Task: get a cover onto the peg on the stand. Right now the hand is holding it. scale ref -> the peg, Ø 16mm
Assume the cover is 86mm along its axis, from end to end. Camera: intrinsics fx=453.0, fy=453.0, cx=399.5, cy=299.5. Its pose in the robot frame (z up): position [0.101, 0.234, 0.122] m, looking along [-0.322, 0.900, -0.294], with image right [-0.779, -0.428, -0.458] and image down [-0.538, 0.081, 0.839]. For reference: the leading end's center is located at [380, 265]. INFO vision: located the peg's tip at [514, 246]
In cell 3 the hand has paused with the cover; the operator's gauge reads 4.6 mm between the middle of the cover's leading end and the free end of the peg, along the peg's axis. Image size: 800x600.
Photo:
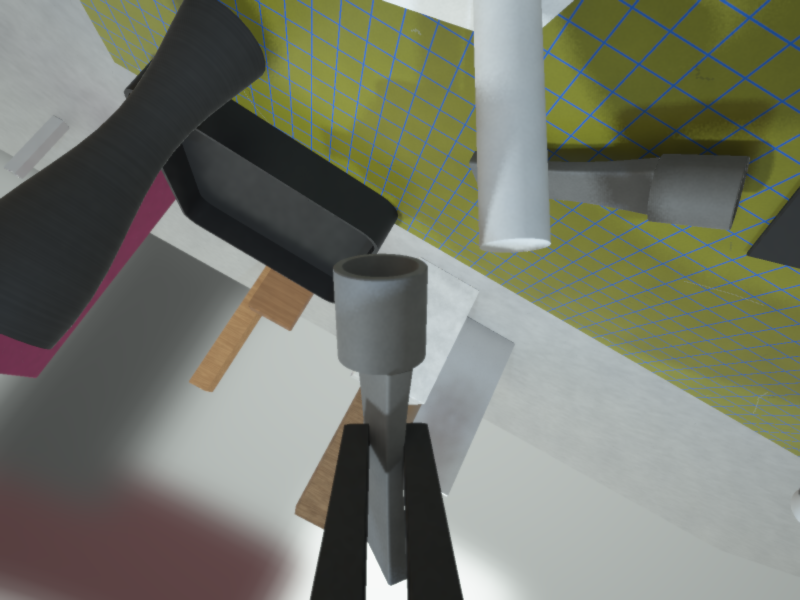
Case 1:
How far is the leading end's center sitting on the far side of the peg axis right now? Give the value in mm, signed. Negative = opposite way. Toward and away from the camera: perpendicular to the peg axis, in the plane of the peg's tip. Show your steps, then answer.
Leading end at [380, 265], peg at [514, 246]
Gap along the axis ≈ 4.6 mm
Pushed straight on, it lands at [380, 245]
Its miss has a component of 5.1 px to the near side
Scale that way ≈ 0.89 px/mm
Offset = 5.1 / 0.89 = 5.7 mm
So: -5.7

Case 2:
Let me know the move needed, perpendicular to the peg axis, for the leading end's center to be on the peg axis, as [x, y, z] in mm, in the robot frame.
[-24.6, -11.0, -14.8]

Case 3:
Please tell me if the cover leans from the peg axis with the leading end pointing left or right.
Right

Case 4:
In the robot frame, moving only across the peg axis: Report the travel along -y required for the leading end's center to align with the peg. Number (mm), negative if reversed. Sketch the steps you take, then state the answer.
Move right ≈ 30.3 mm, along [-0.73, -0.52, -0.44]
Move to the far side ≈ 5.7 mm, along [-0.45, 0.85, -0.27]
y: 30.3 × -0.52 + 5.7 × 0.85 = -10.9 mm
So: 10.9

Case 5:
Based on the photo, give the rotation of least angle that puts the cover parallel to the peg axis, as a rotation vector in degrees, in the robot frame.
[20, 10, 12]

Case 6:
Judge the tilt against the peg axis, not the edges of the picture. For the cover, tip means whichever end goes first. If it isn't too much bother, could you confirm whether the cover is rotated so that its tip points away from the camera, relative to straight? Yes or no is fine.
No

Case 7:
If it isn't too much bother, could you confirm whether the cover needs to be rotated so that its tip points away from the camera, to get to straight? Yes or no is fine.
Yes

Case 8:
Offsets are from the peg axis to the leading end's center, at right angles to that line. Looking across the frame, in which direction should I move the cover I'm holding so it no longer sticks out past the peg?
To the right.

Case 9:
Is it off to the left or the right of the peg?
left

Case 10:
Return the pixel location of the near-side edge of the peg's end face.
[519, 238]

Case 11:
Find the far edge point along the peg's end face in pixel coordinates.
[509, 252]

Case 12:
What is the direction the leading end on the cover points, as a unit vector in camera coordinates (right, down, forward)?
[0.00, -0.94, -0.35]

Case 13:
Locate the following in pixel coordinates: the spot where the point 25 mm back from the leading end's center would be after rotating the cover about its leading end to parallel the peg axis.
[381, 378]
